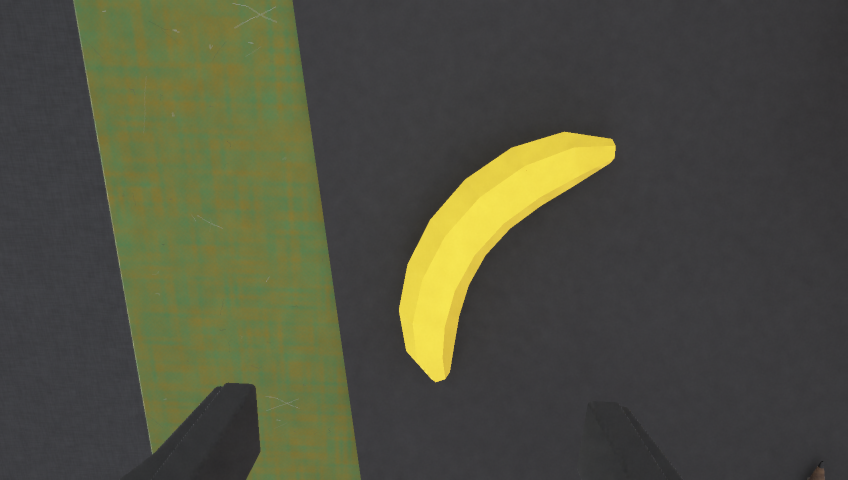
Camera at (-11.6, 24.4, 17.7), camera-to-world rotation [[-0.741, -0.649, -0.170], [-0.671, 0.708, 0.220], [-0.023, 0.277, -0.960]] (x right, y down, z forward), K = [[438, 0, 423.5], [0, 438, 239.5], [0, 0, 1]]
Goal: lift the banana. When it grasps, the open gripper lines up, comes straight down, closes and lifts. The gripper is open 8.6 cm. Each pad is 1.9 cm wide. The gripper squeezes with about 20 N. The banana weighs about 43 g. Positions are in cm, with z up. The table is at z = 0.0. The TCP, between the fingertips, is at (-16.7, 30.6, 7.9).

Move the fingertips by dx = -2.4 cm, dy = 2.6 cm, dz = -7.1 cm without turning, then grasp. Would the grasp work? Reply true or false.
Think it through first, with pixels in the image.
Open fingertips: (329, 380) and (522, 389)
Their height above the table: 0.8 cm
Way in: clear.
The fingers overlap it by 0.5 cm from their tips.
They meet a corner or a slope.
That's too steep for friction to hold.
Answer: false

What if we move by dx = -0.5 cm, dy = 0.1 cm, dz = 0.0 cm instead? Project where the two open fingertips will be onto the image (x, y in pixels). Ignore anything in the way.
(270, 433) and (590, 449)

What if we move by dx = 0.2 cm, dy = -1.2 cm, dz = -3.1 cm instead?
(310, 330) and (572, 343)
